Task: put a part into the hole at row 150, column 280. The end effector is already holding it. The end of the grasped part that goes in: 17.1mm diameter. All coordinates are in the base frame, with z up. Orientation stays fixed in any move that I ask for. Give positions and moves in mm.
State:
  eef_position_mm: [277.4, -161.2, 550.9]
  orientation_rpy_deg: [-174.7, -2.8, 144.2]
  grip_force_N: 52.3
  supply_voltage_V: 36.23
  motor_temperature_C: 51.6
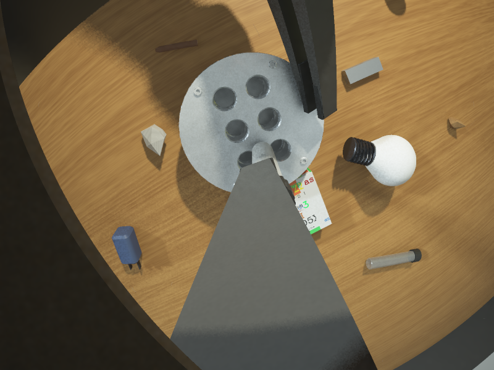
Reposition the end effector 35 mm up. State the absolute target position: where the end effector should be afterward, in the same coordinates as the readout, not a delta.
[277.4, -161.2, 585.9]
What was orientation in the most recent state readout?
[-174.7, -2.8, 144.2]
